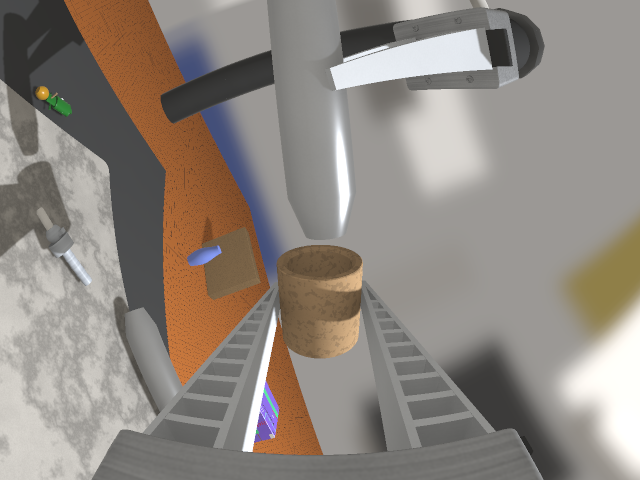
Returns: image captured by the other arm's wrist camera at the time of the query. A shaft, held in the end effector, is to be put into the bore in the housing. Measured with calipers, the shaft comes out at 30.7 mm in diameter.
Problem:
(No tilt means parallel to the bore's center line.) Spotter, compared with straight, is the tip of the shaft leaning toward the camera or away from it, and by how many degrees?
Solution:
Toward the camera, 3°

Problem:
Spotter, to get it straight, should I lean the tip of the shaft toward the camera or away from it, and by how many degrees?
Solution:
Away from the camera, 3°

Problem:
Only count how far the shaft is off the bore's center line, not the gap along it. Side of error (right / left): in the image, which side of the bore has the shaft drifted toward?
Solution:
Right

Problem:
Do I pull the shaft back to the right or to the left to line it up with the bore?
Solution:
left

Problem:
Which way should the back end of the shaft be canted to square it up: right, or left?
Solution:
It should be canted right.

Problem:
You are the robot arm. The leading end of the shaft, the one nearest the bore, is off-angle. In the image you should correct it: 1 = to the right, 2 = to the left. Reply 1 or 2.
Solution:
2

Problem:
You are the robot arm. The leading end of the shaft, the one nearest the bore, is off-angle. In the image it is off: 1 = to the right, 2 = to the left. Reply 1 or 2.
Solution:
1
